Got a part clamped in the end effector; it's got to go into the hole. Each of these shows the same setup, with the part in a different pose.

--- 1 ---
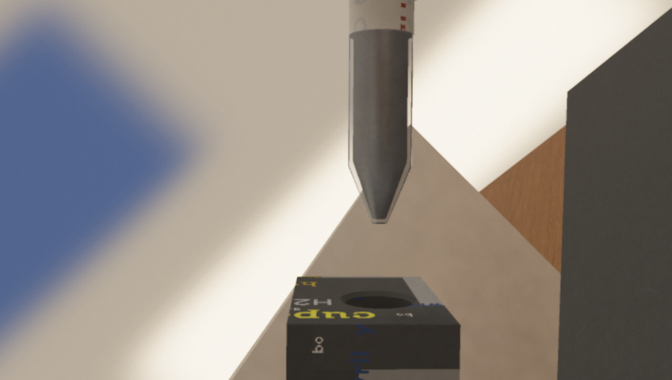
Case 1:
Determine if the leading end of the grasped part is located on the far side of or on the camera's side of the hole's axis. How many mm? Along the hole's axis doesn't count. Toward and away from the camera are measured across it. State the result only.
0 mm
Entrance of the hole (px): [378, 299]
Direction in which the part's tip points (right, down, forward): [-0.01, 1.00, 0.05]

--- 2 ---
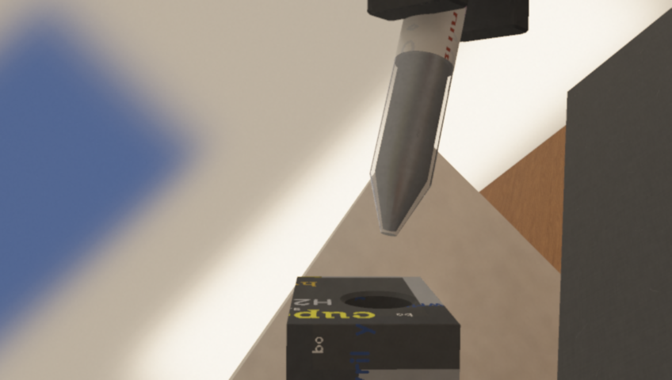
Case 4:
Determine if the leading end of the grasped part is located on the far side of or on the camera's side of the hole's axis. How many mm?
Camera's side, 1 mm
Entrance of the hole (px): [378, 299]
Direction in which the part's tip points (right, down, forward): [-0.22, 0.95, -0.23]

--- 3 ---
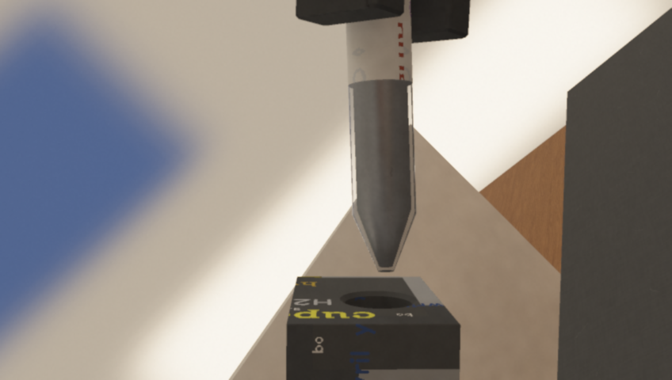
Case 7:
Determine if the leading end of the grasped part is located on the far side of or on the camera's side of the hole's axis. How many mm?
Camera's side, 1 mm
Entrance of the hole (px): [378, 299]
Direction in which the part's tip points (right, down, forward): [0.03, 1.00, 0.02]

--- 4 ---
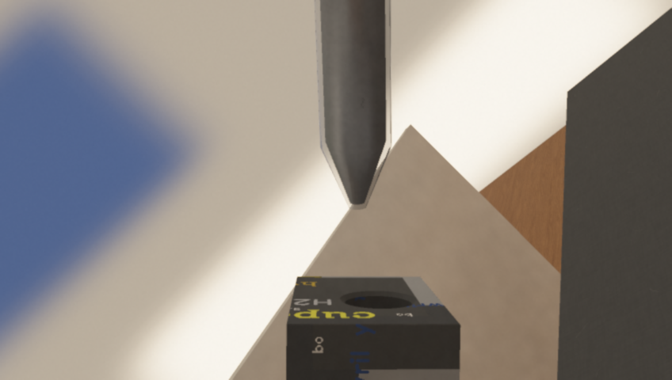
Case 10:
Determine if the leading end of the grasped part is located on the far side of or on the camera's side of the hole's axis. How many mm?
Camera's side, 9 mm
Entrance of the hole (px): [378, 299]
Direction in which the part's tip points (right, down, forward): [0.03, 0.96, 0.27]
